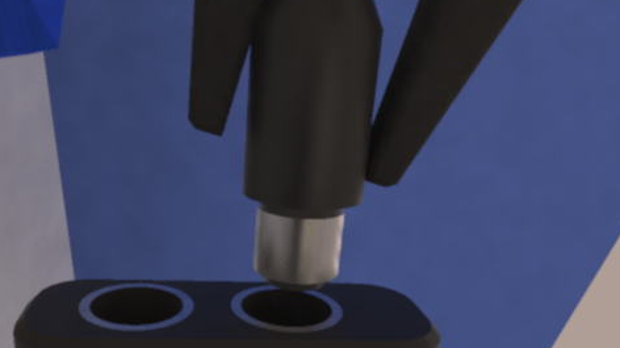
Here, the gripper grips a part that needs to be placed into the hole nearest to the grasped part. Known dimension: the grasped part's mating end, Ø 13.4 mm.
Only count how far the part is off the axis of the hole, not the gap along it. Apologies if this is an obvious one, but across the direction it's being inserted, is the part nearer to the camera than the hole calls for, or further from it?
further

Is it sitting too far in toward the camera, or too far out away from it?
Too far out away from it

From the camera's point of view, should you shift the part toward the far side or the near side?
The near side

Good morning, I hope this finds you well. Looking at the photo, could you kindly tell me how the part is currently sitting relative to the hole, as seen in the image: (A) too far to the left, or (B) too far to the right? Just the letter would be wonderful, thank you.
B
